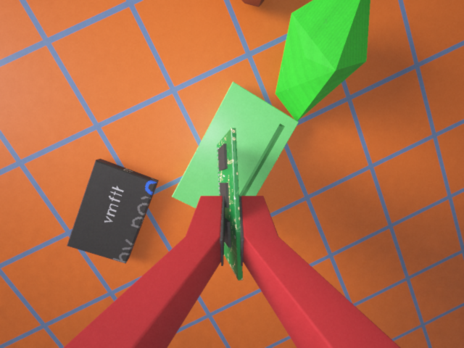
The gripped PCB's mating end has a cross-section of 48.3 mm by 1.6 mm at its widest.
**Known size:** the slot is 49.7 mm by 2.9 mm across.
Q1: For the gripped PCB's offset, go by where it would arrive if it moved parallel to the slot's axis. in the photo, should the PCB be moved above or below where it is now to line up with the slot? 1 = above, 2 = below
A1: 1
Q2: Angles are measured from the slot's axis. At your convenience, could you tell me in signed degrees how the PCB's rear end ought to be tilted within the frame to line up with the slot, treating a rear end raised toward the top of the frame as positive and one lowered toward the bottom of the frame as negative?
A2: -12.7°
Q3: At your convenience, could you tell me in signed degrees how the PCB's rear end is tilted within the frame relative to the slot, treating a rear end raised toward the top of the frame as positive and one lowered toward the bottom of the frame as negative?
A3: +12.7°
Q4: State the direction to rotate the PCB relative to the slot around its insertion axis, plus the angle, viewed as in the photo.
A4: clockwise, 29.8°
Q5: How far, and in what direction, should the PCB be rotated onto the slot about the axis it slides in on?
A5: 29.8 degrees clockwise
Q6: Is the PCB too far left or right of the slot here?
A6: left
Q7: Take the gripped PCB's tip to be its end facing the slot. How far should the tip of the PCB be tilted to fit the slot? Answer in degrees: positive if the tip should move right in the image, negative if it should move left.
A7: +6.0°
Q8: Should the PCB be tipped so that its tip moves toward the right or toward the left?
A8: Its tip should move toward the right.
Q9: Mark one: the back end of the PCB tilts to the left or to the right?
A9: right
